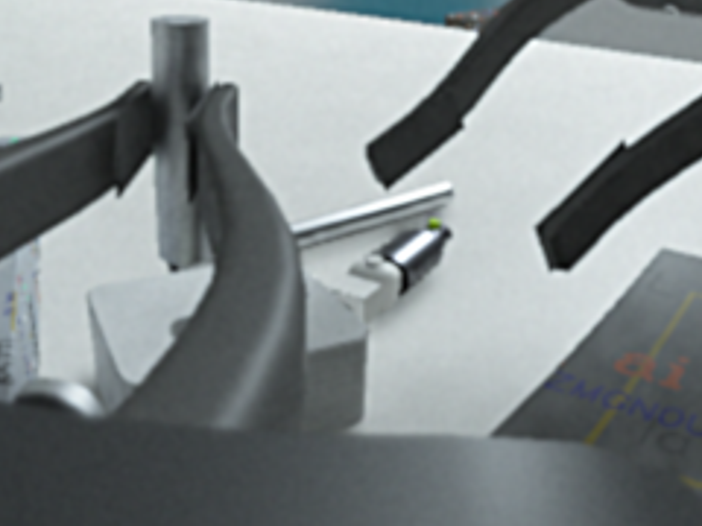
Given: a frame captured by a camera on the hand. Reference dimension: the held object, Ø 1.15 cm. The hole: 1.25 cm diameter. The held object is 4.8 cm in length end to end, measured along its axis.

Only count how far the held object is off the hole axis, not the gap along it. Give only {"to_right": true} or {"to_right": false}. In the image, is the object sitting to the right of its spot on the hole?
{"to_right": false}
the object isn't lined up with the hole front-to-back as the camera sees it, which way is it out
forward, toward the camera
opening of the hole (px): (195, 328)
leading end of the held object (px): (185, 253)
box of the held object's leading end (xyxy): [158, 241, 213, 265]
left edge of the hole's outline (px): (167, 329)
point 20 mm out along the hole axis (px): (191, 249)
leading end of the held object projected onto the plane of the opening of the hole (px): (190, 344)
